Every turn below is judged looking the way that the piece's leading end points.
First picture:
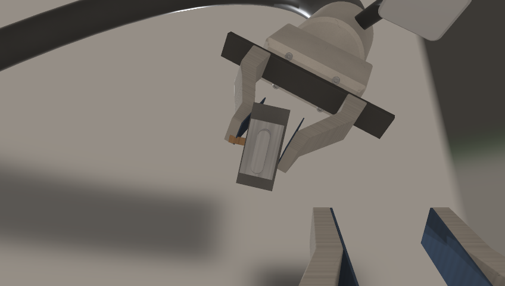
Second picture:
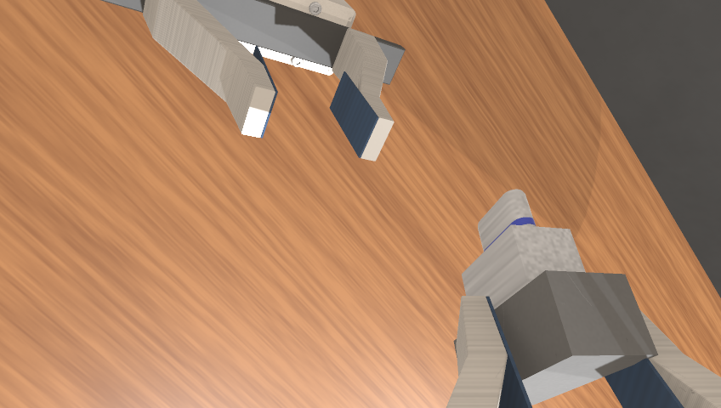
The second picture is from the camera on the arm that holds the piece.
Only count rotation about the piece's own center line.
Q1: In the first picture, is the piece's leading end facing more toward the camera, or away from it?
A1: toward

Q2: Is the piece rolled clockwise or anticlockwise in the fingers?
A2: clockwise

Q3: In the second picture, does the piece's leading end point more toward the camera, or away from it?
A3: away

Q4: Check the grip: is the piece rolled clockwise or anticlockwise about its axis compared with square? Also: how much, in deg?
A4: 16° clockwise
